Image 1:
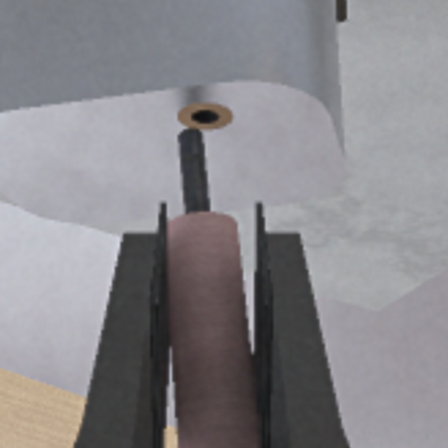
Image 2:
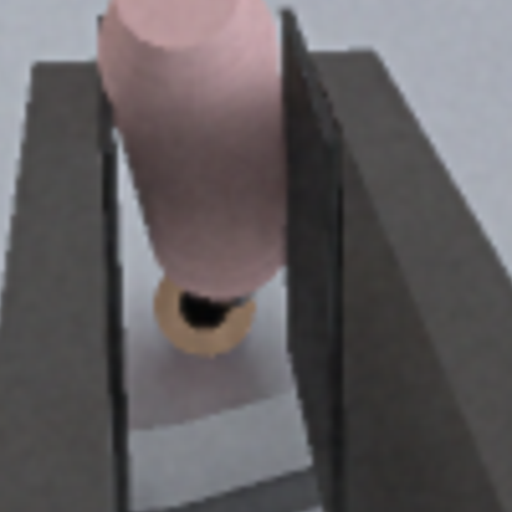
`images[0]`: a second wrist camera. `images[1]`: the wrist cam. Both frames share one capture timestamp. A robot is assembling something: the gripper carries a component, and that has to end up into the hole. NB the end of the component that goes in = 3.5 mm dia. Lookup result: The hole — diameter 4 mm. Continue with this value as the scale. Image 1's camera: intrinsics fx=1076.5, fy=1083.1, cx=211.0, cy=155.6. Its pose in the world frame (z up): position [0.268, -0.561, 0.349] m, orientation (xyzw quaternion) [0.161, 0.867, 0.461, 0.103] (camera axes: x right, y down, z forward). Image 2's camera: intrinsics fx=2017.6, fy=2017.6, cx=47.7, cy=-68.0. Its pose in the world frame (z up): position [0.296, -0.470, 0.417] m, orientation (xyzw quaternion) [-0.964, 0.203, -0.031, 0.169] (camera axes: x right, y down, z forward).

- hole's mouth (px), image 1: (205, 116)
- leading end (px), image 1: (190, 132)
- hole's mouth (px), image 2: (204, 305)
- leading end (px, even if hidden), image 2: (231, 288)
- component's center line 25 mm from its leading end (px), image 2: (210, 174)
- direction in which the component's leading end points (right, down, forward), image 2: [0.13, 0.45, 0.88]
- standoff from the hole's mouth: 2.0 mm
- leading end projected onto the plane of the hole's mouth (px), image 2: (230, 295)
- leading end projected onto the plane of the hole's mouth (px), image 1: (190, 119)
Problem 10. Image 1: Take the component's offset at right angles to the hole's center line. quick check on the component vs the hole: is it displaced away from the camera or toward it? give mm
away from the camera, 0.7 mm
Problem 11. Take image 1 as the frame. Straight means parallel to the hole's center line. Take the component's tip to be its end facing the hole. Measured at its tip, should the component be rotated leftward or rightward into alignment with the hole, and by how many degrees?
Rightward, 5°
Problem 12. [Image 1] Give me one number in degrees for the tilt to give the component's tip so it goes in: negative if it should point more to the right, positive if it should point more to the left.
-5°
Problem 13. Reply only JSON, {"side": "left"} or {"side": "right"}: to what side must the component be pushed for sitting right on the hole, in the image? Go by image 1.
{"side": "right"}
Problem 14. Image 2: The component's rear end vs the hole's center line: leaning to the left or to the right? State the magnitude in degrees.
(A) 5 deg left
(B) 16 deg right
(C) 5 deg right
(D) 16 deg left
A
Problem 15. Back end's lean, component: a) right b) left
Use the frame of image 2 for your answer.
b
